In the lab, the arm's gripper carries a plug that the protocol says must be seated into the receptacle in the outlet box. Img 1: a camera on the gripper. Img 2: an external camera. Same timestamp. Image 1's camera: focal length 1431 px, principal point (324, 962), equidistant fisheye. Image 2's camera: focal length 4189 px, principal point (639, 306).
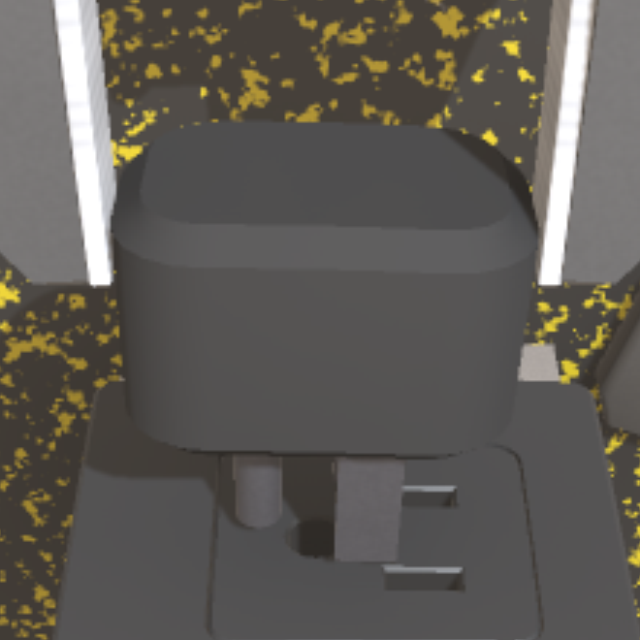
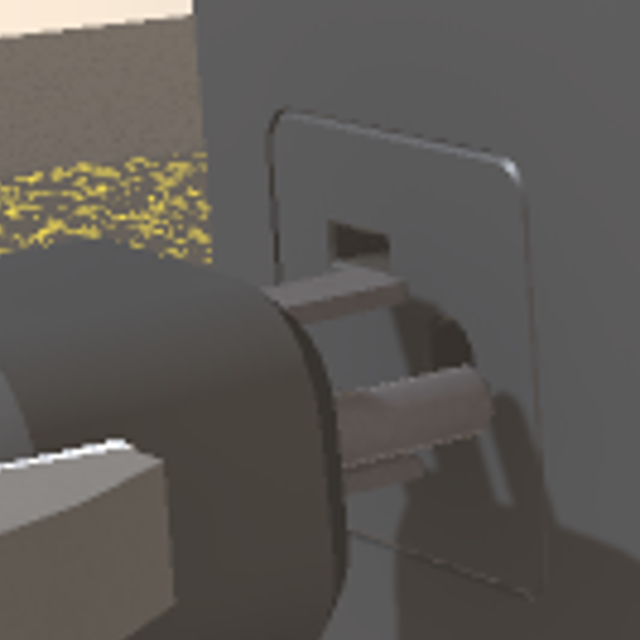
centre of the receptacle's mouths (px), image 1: (372, 535)
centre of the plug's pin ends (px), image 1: (314, 517)
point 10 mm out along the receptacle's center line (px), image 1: (374, 464)
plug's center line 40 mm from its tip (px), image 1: (326, 181)
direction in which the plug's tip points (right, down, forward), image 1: [-0.03, 0.51, 0.86]
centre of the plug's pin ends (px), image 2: (433, 383)
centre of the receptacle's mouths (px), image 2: (402, 347)
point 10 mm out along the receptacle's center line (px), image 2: (281, 373)
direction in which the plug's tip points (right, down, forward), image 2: [0.83, -0.19, 0.53]
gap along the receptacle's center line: 1 mm
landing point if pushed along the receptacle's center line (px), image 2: (451, 379)
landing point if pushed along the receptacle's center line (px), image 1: (314, 527)
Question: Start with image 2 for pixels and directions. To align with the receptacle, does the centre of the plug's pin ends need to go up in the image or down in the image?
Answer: up
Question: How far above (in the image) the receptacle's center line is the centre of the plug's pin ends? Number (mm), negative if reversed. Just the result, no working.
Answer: -3
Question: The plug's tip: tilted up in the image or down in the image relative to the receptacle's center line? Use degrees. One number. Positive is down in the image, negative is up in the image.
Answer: -1
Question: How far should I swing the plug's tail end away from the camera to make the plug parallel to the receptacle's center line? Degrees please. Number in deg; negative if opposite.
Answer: -2
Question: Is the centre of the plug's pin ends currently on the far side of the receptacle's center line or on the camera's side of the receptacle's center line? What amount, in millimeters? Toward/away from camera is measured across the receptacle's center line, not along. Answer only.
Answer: camera's side, 5 mm
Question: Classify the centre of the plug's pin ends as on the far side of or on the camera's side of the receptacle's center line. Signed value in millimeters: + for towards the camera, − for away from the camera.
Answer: 5
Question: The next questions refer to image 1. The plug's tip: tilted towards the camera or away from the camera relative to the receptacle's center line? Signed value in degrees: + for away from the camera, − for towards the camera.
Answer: -2
